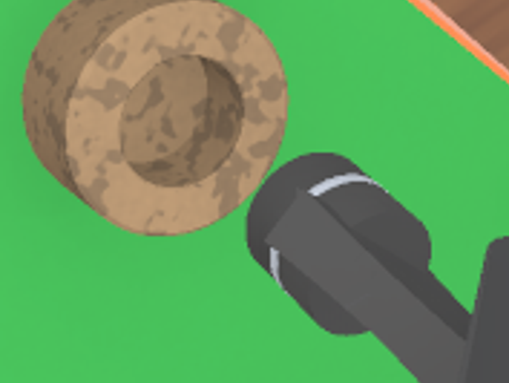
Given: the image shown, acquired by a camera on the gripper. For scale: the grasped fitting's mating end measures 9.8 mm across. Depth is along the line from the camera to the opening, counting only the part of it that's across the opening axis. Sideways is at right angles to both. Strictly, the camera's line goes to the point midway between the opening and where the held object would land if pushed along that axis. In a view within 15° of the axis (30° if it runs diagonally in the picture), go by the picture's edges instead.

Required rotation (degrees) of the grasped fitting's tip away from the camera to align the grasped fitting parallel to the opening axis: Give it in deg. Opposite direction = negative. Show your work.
If it were straight, the grasped fitting would be seen about 39° from end-on
It's seen about 46° from end-on
Its tail end leans 46 - 39 = 7° farther from the camera, so its tip points closer to the camera
Answer: 7
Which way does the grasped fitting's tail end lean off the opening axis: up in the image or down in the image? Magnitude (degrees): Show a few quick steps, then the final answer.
Tip at (303, 210)
10 mm back along its center line: (381, 283)
If it were straight, that would be at (383, 263)
The difference has a component of 18.3 px down in the image
At about 15.03 px/mm, that's 18.3 / 15.03 = 1.2 mm
Its tail end leans asin(1.2 / 10) = 7° that way, so its tip points up in the image
Answer: down, 7°
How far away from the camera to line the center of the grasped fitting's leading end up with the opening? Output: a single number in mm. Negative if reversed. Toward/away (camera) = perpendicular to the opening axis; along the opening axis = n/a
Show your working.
Tip at (303, 210), opening at (184, 123)
Gap along the axis ≈ 10.9 mm
Pushed straight in, it lands at (226, 159)
Its miss has a component of 54.8 px farther from the camera
Scale that way ≈ 11.21 px/mm
Offset = 54.8 / 11.21 = 4.9 mm
Answer: -4.9
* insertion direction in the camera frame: [-0.62, -0.38, 0.69]
